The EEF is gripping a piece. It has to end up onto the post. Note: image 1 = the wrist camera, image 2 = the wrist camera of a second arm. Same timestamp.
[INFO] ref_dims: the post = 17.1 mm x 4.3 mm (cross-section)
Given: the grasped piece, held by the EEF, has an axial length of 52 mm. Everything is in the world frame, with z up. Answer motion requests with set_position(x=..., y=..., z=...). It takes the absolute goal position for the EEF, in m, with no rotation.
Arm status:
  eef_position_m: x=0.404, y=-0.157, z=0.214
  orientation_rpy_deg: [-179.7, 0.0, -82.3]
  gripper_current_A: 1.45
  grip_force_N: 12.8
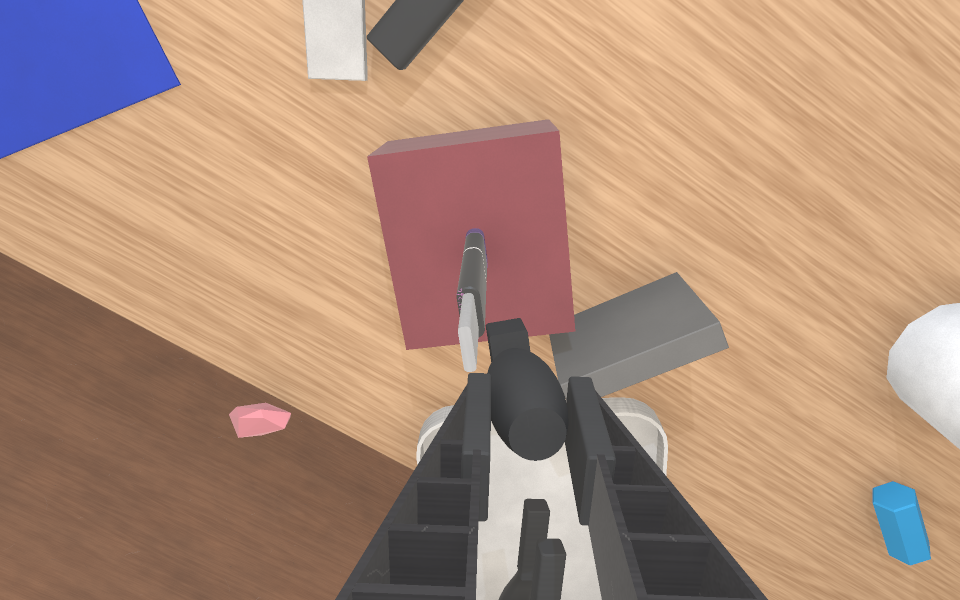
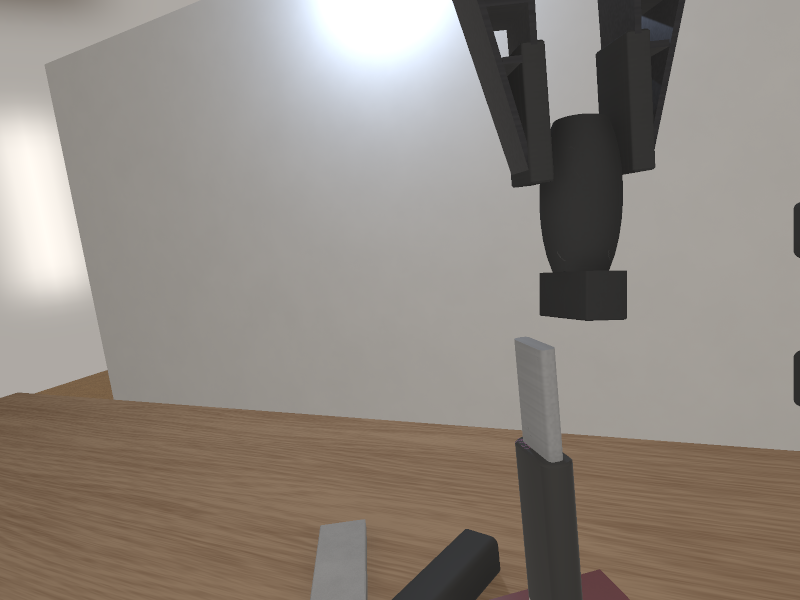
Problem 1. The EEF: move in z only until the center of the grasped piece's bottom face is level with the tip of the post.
set_position(x=0.404, y=-0.157, z=0.209)
